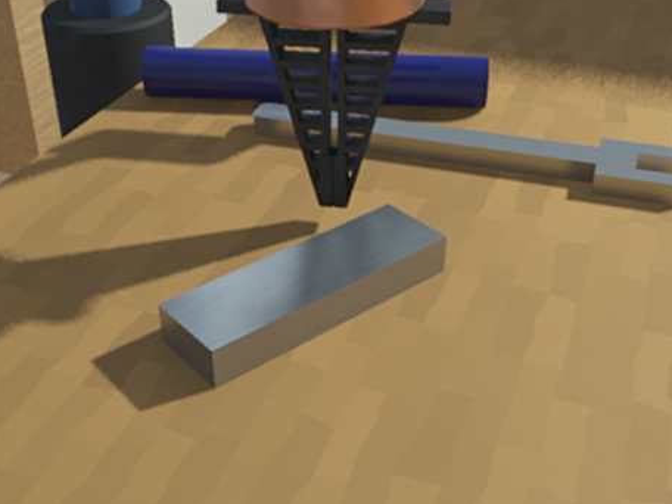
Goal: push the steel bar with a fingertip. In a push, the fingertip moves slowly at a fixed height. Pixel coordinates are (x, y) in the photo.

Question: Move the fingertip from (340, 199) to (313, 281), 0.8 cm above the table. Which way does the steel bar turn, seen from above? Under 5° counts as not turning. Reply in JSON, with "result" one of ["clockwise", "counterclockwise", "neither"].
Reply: {"result": "clockwise"}
